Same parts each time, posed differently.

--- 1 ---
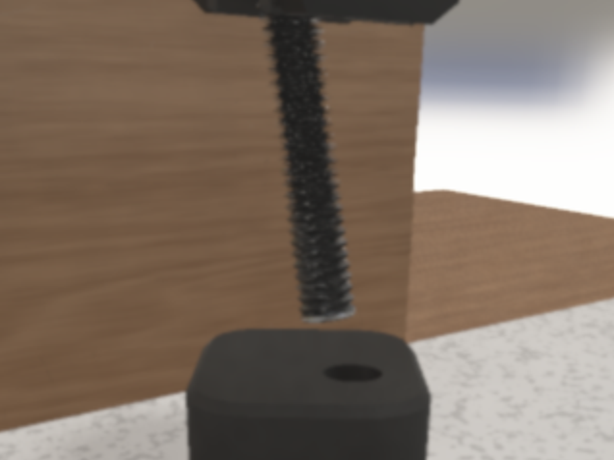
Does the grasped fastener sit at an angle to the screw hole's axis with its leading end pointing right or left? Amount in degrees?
Right, 8 degrees

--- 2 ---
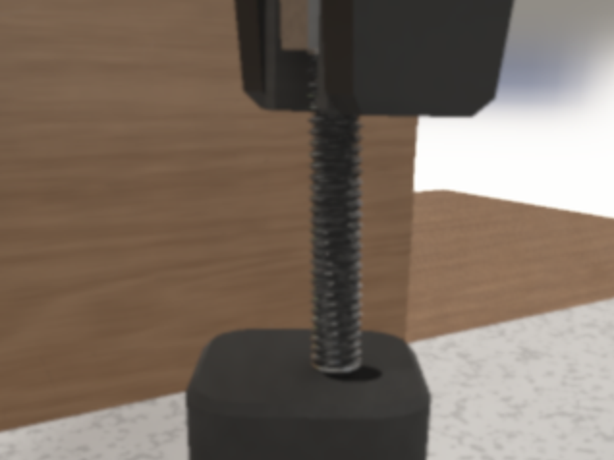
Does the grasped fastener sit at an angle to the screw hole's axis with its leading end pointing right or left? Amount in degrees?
Right, 1 degree

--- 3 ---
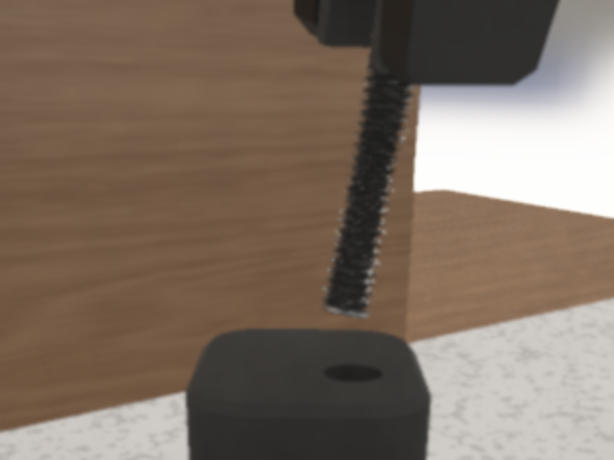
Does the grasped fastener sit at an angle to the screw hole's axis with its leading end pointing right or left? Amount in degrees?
Left, 10 degrees

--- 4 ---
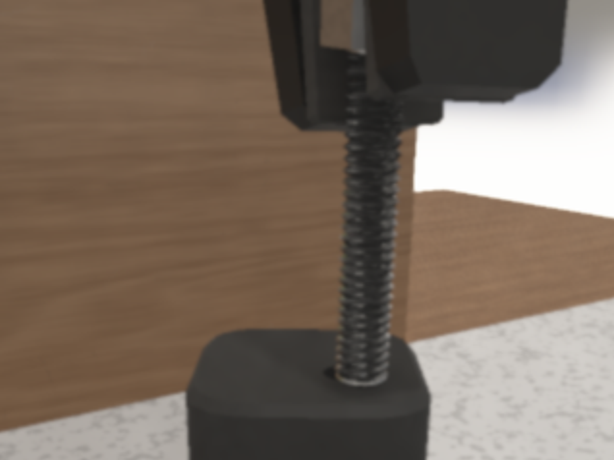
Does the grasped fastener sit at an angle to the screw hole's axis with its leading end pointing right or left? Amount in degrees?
Left, 1 degree
